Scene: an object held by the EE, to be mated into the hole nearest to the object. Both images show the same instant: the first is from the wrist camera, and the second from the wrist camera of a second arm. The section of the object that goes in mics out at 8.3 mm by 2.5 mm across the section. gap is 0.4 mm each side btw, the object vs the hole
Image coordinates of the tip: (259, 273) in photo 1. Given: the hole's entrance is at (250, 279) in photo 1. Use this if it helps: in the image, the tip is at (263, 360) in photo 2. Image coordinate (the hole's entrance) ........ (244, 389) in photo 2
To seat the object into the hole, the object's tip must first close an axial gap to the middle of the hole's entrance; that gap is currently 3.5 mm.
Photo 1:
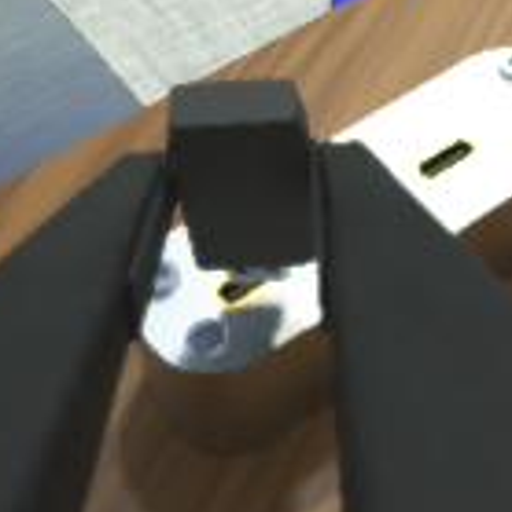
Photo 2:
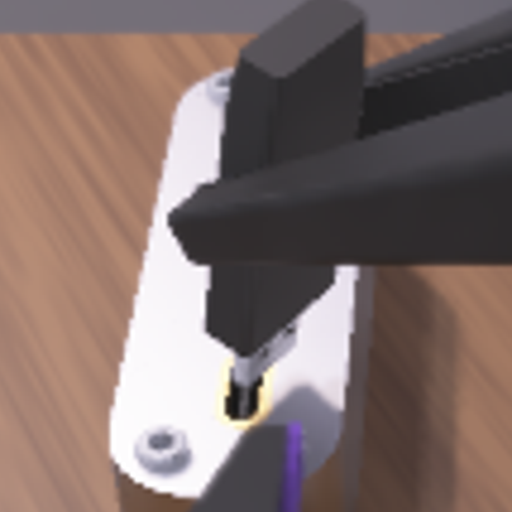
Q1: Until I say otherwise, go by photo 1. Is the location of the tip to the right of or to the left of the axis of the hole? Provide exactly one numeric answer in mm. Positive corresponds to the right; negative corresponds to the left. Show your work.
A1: Tip at (259, 273), hole at (250, 279)
Gap along the axis ≈ 3.5 mm
Pushed straight in, it lands at (261, 290)
Its miss has a component of 9.1 px to the right
Scale that way ≈ 8.18 px/mm
Offset = 9.1 / 8.18 = 1.1 mm
=> 1.1
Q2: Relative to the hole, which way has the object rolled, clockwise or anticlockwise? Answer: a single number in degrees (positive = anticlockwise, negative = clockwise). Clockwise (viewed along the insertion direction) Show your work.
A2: Across its tip, its midline runs from (225, 275) to (293, 271)
Matched to the hole, that would run from (231, 292) to (287, 254)
So it's rolled about 34° clockwise
=> -34
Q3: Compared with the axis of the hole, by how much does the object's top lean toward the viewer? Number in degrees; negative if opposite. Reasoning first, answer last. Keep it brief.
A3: Tip at (259, 273)
30 mm back along its center line: (240, 150)
If it were straight, that would be at (239, 104)
The difference has a component of 41.8 px toward the viewer
At about 7.28 px/mm, that's 41.8 / 7.28 = 5.7 mm
Its top leans asin(5.7 / 30) = 11° that way, so its tip points away from the viewer
=> 11
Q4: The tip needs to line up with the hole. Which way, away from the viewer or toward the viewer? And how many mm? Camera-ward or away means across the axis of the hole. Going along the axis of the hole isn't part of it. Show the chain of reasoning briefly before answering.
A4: Photo 1: tip at (259, 273), hole at (250, 279)
Photo 2: tip at (263, 360), hole at (244, 389)
Let g be the gap along the axis, d the offset away from photo 1's camera, and s the offset to the right in photo 1
s ≈ 1.1 mm
In photo 1 it looks 0.6 mm out along the axis: 0.57 g + 0.82 d - 0.01 s = 0.6
In photo 2 it looks 2.1 mm across the axis (right is positive): -0.79 d + 0.61 s = 2.1
Solving: g = 3.7 mm, d = -1.8 mm
=> 1.8 mm away
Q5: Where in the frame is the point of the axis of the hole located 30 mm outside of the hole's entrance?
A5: (230, 116)
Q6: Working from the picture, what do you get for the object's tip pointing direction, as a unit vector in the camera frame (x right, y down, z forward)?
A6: [0.04, 0.61, 0.79]
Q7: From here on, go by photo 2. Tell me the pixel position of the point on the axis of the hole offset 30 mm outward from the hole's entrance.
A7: (218, 127)
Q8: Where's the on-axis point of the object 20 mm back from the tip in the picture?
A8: (282, 205)
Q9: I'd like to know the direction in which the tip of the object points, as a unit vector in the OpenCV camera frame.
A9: [-0.15, 0.69, 0.71]
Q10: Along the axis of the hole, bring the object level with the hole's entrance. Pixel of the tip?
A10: (266, 388)
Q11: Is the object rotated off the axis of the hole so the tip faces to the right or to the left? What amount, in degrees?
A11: 8° left
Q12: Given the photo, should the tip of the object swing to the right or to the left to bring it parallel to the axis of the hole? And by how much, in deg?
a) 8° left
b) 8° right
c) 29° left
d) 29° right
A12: b
